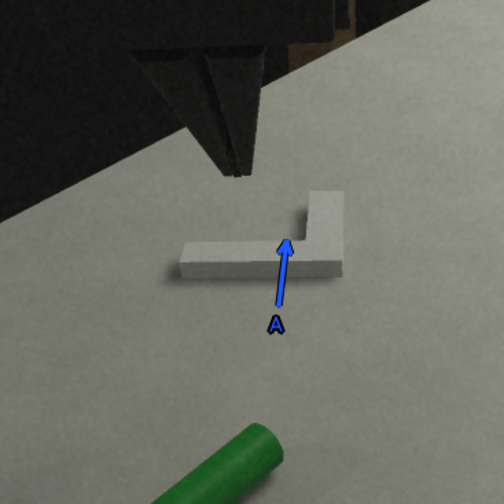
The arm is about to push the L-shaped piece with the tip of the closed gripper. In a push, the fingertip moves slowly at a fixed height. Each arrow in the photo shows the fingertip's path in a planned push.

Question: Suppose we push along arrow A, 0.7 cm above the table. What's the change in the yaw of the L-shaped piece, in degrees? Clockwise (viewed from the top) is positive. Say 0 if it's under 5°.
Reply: 0
